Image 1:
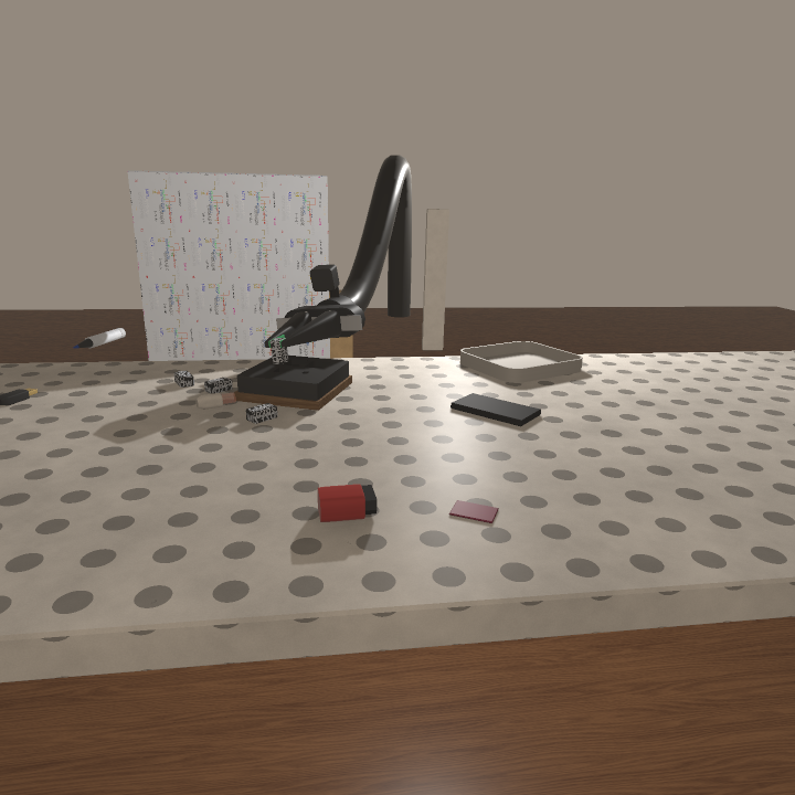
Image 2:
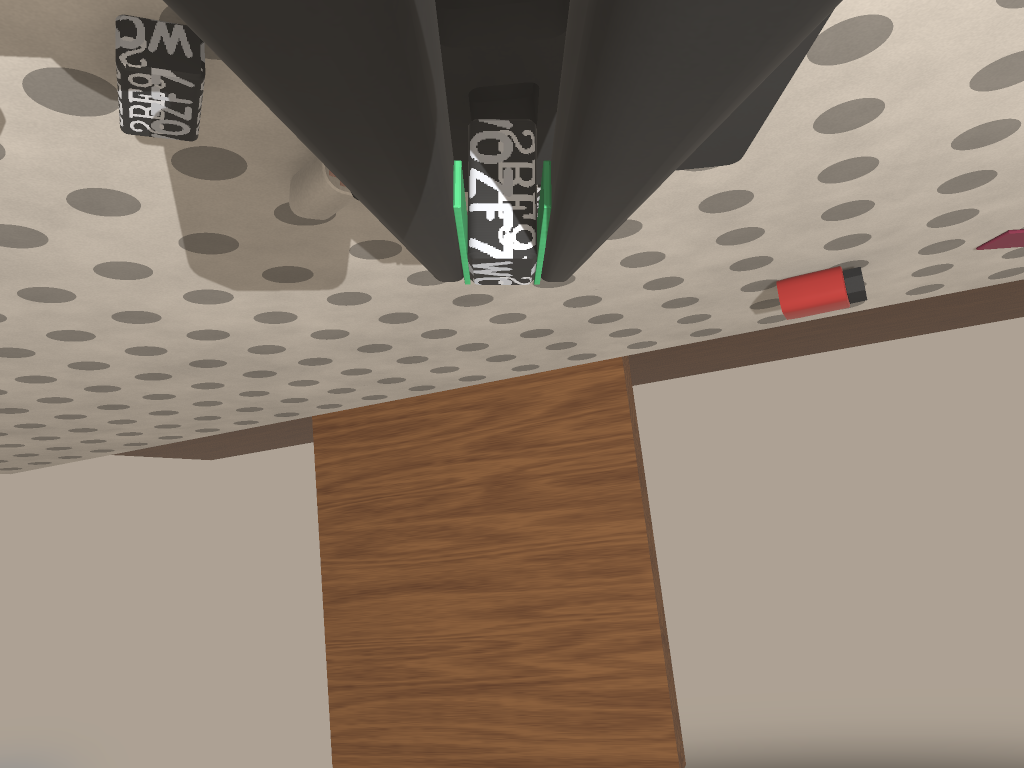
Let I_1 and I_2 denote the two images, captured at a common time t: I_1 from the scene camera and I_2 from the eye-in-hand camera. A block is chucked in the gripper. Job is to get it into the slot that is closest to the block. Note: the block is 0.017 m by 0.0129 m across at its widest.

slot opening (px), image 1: (281,370)
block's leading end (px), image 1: (281,362)
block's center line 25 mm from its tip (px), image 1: (278,341)
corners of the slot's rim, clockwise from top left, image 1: (272,371), (279,367), (290,368), (283,372)
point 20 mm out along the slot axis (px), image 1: (280,353)
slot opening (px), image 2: (504,110)
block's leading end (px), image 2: (502,139)
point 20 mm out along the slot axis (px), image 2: (514,200)
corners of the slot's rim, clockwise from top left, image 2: (467,88), (539,81), (536,129), (472,136)
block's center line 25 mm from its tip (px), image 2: (502,258)
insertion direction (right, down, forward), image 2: [-0.11, -0.98, 0.19]
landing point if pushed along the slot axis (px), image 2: (498,103)
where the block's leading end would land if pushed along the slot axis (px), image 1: (281,369)
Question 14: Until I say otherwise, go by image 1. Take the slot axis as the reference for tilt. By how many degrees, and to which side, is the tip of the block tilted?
5° to the right
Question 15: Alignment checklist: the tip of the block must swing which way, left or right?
left
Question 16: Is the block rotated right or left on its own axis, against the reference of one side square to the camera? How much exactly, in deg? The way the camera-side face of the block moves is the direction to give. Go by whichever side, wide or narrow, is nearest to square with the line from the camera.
Hard to tell from this view: probably between 51° left and 17° left. A closer look or another angle would help.
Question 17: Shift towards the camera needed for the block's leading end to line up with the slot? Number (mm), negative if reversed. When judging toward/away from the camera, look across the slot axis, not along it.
3
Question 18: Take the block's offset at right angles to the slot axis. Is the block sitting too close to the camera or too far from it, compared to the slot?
Too far
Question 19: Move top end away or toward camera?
toward
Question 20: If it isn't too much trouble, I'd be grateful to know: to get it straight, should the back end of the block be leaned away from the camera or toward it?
Toward
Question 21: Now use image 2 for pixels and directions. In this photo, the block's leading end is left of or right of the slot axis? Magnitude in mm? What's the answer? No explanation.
left, 1 mm
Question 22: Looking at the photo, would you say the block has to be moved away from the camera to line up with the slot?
Yes
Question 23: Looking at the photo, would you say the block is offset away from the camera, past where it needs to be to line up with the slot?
No
